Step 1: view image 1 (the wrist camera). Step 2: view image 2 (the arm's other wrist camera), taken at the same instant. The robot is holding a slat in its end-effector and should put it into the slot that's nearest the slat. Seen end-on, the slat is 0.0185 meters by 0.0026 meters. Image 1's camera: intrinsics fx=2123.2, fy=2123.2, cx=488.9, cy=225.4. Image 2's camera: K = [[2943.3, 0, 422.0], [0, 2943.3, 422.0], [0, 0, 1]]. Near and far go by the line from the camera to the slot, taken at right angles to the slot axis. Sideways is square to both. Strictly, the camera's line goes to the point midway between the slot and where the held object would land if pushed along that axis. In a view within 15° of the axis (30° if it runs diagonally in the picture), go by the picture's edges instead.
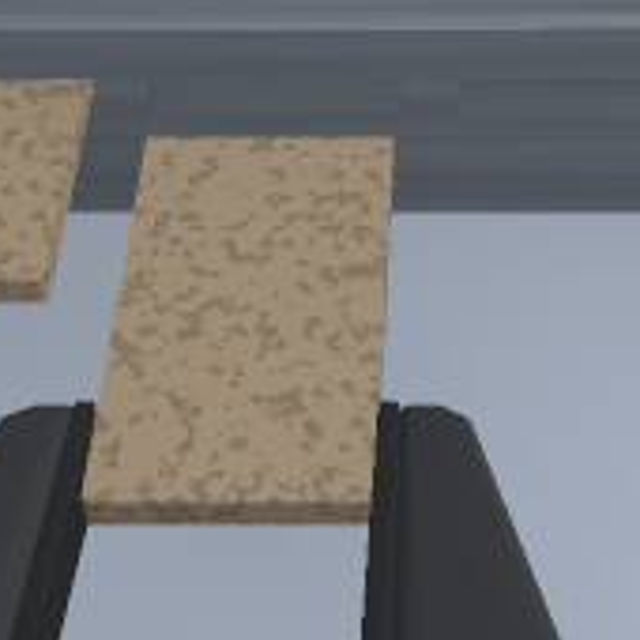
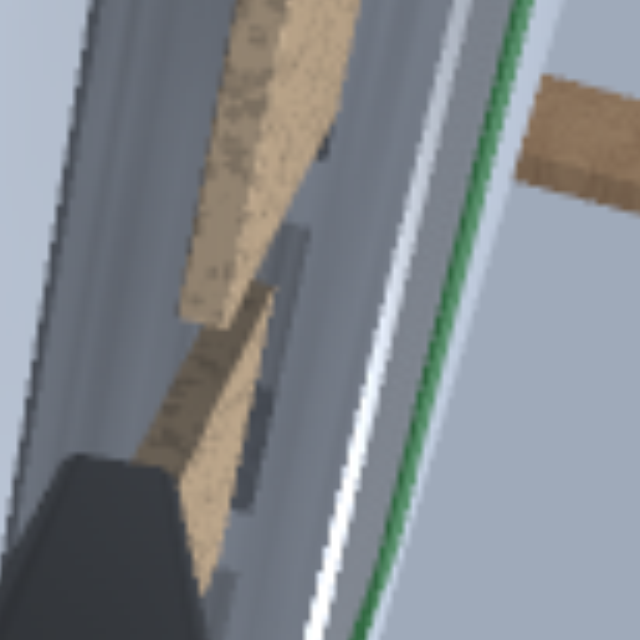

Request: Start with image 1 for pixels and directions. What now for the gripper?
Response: It's lined up and straight, so push it straight in.
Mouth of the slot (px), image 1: (276, 98)
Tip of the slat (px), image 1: (271, 148)
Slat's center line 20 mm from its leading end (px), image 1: (249, 338)
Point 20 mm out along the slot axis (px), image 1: (256, 278)
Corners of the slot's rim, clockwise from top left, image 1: (147, 79), (402, 79), (403, 117), (152, 117)
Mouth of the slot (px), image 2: (248, 367)
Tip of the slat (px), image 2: (224, 419)
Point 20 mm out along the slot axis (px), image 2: (160, 552)
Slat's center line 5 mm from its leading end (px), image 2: (202, 464)
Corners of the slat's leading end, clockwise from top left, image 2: (230, 271), (276, 284), (219, 558), (175, 546)
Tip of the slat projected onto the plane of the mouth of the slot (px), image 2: (248, 368)
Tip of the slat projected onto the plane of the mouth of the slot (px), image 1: (276, 98)
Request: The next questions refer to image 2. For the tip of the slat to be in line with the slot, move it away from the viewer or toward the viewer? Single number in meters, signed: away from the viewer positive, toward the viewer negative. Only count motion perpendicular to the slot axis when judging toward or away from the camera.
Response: 0.0000
